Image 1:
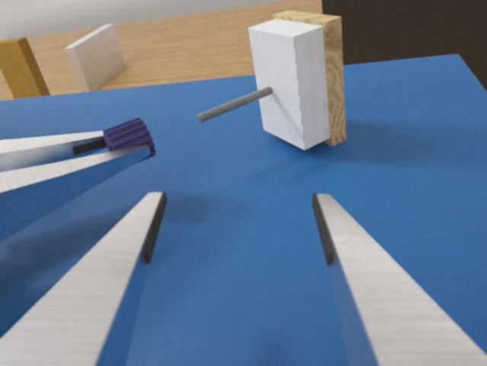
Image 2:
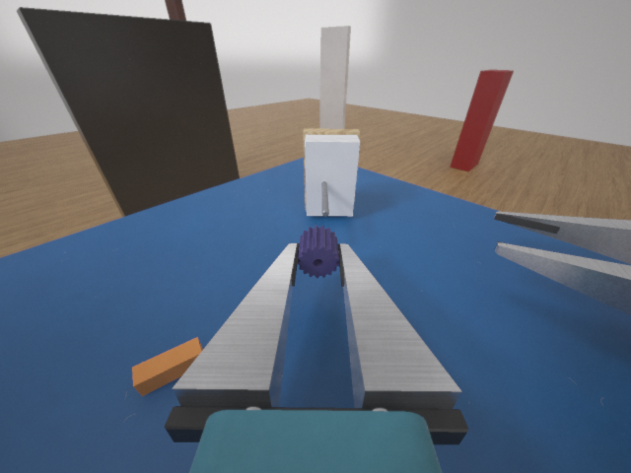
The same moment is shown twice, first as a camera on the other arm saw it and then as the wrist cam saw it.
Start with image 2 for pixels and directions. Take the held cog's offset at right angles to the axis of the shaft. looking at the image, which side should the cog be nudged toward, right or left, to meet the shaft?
right
